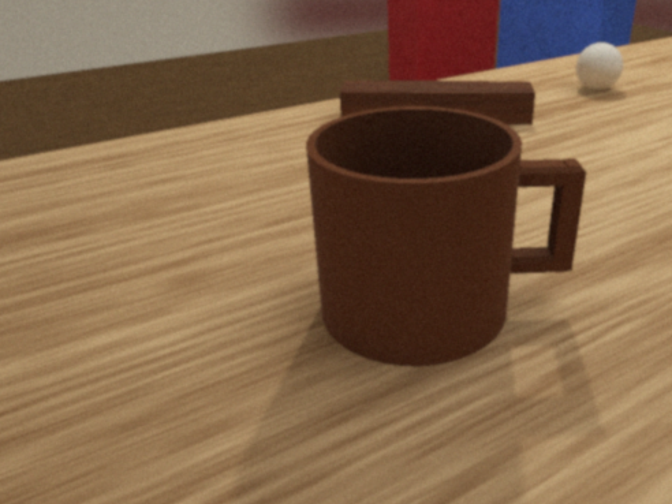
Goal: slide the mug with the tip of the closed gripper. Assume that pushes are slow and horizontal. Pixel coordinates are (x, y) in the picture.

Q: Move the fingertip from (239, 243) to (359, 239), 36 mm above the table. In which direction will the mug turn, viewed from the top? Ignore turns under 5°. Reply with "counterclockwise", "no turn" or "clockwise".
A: no turn
